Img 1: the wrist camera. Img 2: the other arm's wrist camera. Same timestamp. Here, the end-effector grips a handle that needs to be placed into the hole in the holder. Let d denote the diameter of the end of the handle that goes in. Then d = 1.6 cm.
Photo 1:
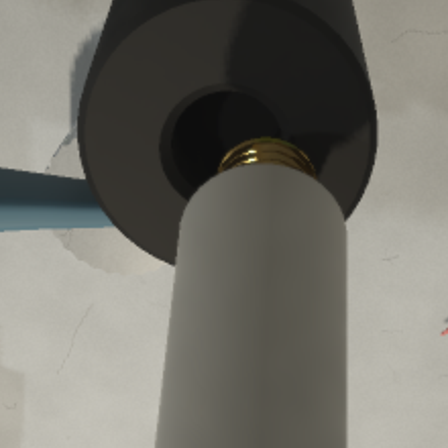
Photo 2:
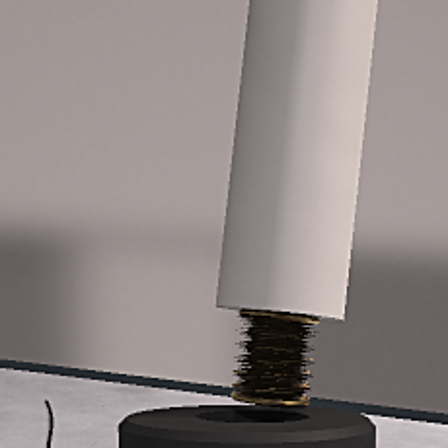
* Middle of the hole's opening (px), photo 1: x=227, y=150
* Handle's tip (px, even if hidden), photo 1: x=266, y=180
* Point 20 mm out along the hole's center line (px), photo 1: x=224, y=206
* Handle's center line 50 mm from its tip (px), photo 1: x=254, y=383
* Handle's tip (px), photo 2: x=269, y=402
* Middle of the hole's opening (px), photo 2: x=252, y=415
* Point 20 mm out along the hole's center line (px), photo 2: x=252, y=304
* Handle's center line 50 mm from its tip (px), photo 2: x=299, y=126
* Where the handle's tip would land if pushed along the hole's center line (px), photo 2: x=269, y=412
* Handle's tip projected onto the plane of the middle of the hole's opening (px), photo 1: x=266, y=175
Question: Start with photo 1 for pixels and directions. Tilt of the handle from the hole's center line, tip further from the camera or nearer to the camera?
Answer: Nearer
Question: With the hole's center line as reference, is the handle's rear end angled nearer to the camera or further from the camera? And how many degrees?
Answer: Further, 5 degrees
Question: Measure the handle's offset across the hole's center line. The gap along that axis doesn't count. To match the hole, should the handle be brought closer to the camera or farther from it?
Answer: Closer
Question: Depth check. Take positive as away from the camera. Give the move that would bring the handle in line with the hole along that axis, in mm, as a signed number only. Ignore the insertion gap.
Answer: -3.9
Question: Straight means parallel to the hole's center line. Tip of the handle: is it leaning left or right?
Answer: Right.
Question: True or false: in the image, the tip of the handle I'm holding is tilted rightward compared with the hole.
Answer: True
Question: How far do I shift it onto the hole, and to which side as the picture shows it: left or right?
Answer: 6.1 mm to the left
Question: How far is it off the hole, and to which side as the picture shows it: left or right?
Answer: 6.1 mm to the right
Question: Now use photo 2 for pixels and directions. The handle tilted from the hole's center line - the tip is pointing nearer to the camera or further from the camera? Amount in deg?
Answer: Further, 1 degree
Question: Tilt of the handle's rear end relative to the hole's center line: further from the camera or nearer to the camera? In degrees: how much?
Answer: Nearer, 1 degree
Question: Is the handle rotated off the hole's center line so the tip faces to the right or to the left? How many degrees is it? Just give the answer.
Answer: Left, 6 degrees
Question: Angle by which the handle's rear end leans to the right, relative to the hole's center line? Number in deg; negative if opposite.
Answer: 6
